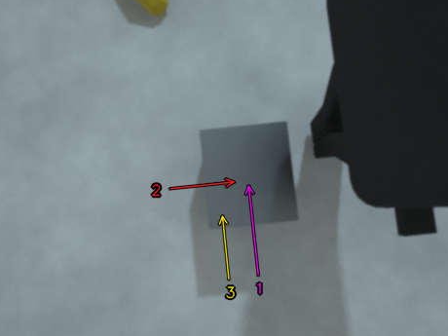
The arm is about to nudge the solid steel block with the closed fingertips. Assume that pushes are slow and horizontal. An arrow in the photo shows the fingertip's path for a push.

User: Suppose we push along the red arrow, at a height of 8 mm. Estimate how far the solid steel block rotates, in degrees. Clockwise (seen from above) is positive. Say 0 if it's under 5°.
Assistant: 0

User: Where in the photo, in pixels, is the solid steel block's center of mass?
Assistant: (246, 178)

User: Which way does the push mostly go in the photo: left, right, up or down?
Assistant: right

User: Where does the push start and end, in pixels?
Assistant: From (169, 188) to (233, 182)
